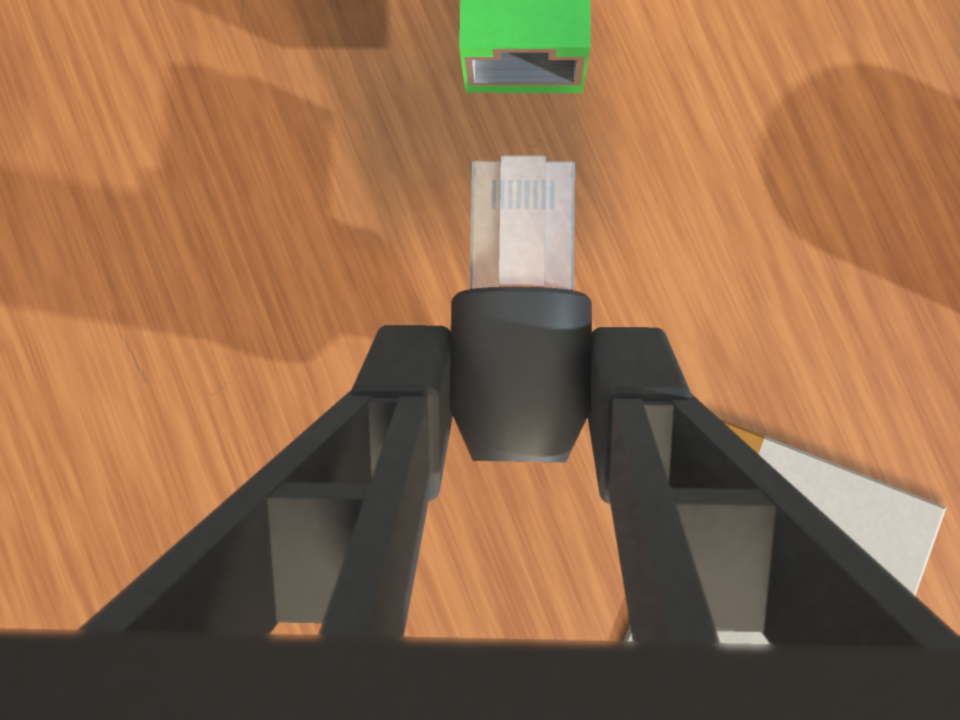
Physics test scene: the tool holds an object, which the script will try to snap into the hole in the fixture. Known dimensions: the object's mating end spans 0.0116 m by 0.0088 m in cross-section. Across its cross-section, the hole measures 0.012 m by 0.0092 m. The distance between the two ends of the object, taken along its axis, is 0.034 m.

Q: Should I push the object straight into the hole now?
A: Yes. It's lined up and straight, so push it straight in.

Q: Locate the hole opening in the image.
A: (524, 71)

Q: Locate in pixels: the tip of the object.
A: (523, 168)

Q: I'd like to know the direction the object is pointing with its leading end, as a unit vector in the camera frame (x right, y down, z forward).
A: [0.02, -0.99, 0.10]

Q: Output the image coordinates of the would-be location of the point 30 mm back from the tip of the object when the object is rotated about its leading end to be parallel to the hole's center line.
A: (520, 426)

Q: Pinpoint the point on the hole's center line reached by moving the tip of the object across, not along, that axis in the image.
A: (523, 168)

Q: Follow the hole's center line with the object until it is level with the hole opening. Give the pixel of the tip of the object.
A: (524, 71)
